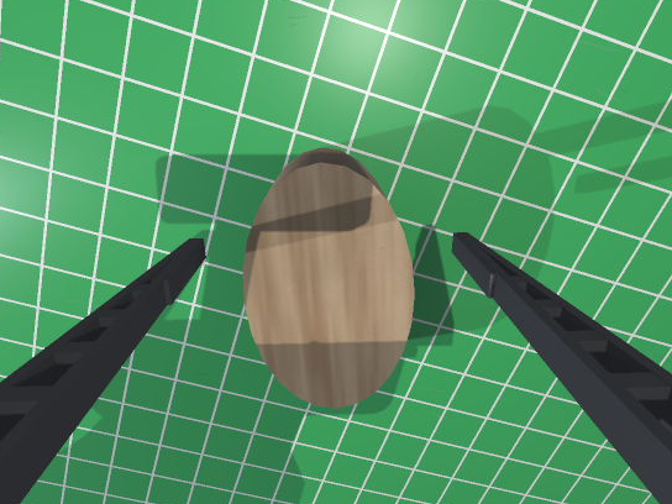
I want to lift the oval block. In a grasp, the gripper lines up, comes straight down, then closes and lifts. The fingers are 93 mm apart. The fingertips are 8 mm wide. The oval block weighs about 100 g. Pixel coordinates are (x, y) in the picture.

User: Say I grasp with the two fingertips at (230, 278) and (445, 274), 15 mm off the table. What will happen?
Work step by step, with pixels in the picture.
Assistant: Way in: clear.
The fingers overlap it by 15 mm from their tips.
Width at the pads: 64 mm
Once gripped, the pads press on it head-on.
Weight: about 100 g
Center of mass: (328, 276), 1 mm horizontally from the middle of where it's gripped
The pads can hold that.
Answer: It's held firmly, and lifts cleanly.
